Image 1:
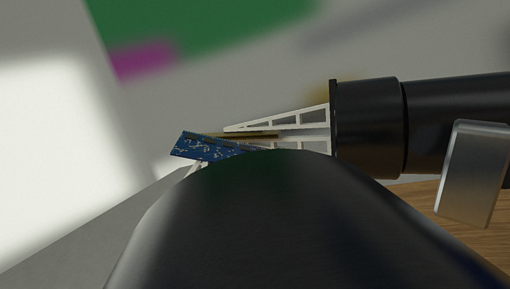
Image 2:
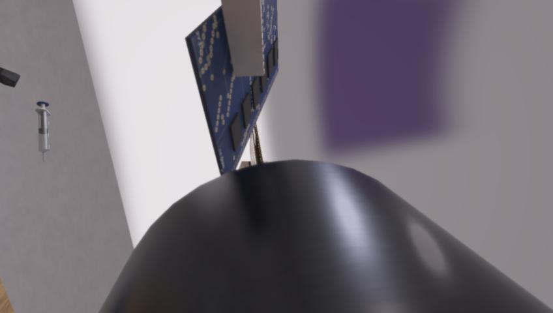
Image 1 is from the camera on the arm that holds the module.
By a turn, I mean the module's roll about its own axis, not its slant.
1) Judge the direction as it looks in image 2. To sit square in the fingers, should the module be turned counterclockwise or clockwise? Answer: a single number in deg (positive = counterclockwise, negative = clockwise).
14
